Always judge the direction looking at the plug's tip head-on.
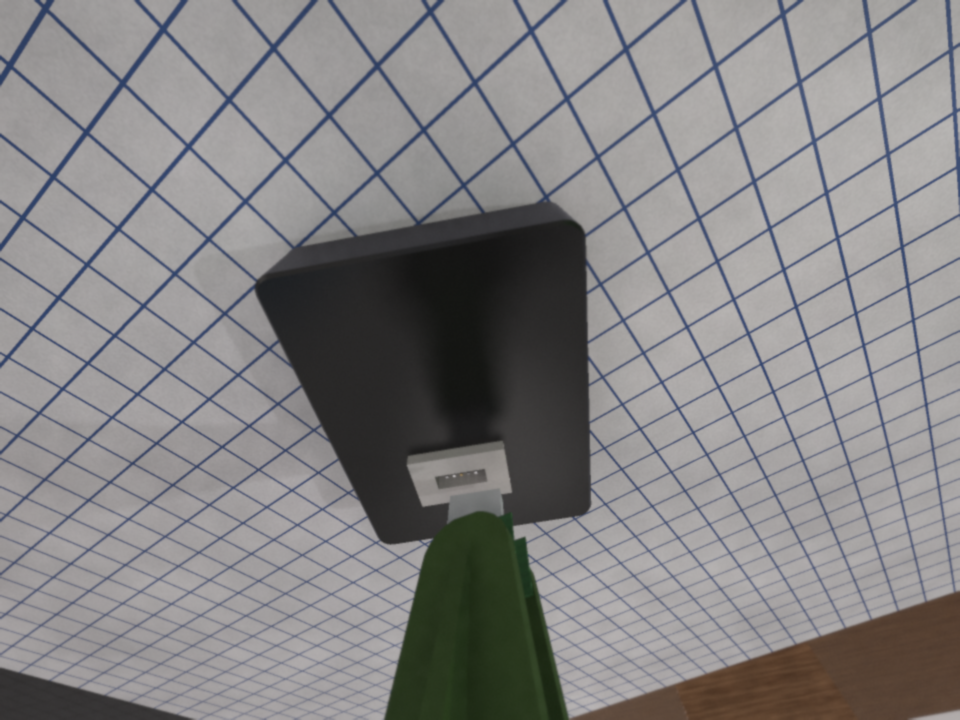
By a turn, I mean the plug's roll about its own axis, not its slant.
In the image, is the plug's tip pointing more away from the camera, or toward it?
away
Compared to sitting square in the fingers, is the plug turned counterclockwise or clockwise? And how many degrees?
counterclockwise, 13.9°
